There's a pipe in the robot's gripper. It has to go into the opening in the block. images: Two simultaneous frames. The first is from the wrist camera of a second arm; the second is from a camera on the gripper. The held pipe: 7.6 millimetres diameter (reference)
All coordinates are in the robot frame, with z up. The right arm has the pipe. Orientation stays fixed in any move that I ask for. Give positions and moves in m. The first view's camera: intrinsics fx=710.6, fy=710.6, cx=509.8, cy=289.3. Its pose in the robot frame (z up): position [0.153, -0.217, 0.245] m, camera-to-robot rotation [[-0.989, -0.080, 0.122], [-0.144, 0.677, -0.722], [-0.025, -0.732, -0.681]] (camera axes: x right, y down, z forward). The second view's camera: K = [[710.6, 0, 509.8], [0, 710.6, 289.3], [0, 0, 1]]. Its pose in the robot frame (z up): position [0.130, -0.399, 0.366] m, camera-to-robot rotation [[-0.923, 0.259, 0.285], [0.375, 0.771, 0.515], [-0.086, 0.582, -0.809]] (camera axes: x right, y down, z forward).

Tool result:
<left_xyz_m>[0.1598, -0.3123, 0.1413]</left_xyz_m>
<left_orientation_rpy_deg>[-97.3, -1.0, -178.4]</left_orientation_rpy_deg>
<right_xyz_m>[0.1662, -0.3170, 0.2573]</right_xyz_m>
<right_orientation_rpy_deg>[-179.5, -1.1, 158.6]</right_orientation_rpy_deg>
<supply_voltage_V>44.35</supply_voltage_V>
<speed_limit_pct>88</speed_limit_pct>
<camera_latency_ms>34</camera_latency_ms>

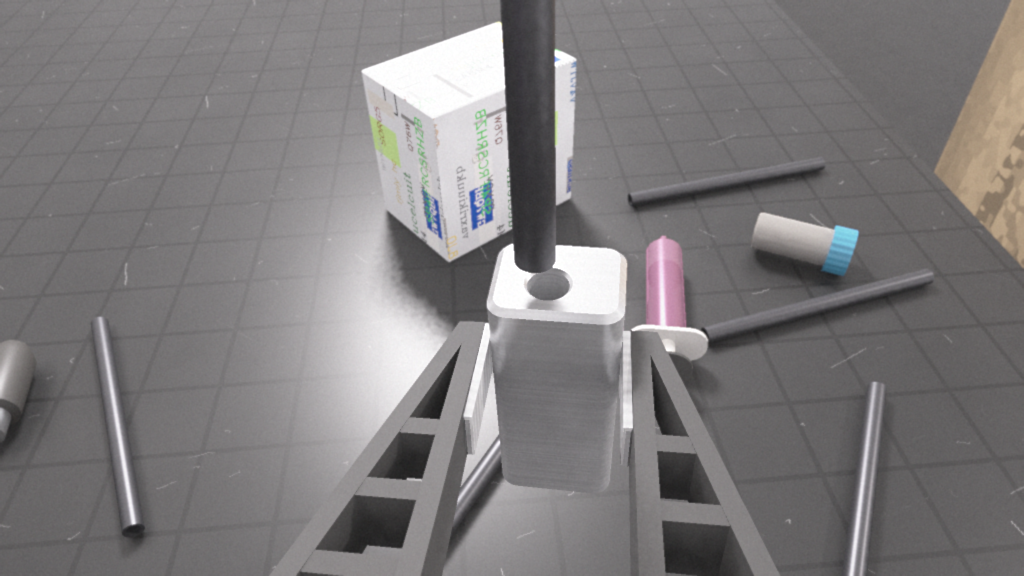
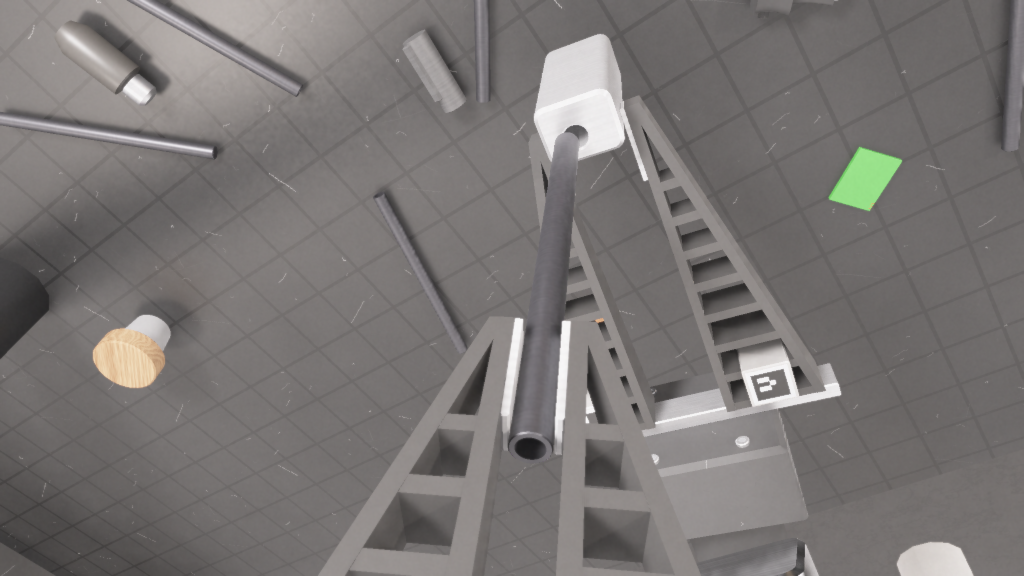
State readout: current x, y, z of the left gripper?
[0.1598, -0.3123, 0.1413]

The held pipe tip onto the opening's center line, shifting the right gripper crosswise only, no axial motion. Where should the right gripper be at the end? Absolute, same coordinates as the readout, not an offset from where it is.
[0.1638, -0.3161, 0.2573]
